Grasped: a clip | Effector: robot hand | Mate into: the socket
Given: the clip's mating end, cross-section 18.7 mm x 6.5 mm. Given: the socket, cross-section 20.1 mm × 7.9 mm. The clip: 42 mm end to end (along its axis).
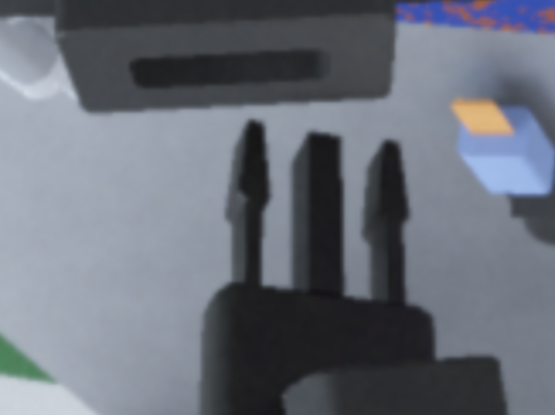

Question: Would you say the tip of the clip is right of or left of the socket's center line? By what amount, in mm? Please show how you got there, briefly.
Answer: Tip at (316, 145), socket at (230, 69)
Gap along the axis ≈ 3.5 mm
Pushed straight in, it lands at (314, 115)
Its miss has a component of 82.4 px right
Scale that way ≈ 9.57 px/mm
Offset = 82.4 / 9.57 = 8.6 mm
So: Right, 8.6 mm
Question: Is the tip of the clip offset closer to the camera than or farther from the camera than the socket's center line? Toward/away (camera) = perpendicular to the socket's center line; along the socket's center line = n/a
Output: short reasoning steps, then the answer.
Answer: Tip at (316, 145), socket at (230, 69)
Gap along the axis ≈ 3.5 mm
Pushed straight in, it lands at (314, 115)
Its miss has a component of 49.6 px farther from the camera
Scale that way ≈ 3.69 px/mm
Offset = 49.6 / 3.69 = 13.4 mm
So: Farther
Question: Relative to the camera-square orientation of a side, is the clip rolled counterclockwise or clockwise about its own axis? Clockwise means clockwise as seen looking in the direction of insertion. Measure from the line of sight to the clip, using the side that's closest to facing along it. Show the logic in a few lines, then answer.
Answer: Across its tip, its midline runs from (240, 134) to (391, 156)
Square to the camera, that would run from (238, 145) to (395, 145)
So it's rolled about 16° clockwise
So: Clockwise
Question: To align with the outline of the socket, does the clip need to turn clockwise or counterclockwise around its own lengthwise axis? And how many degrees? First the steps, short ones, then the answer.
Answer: Across its tip, its midline runs from (240, 134) to (391, 156)
Matched to the socket, that would run from (238, 146) to (395, 144)
So it's rolled about 17° clockwise
So: Counterclockwise, 17 degrees
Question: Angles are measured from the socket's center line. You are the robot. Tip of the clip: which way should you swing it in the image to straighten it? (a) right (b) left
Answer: b
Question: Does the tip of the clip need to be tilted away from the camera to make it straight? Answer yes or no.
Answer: no
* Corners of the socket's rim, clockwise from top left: (126, 58), (329, 48), (330, 79), (135, 89)
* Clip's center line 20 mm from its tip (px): (318, 315)
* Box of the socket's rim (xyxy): [126, 48, 330, 89]
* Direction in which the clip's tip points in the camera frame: [0.03, -0.83, 0.55]
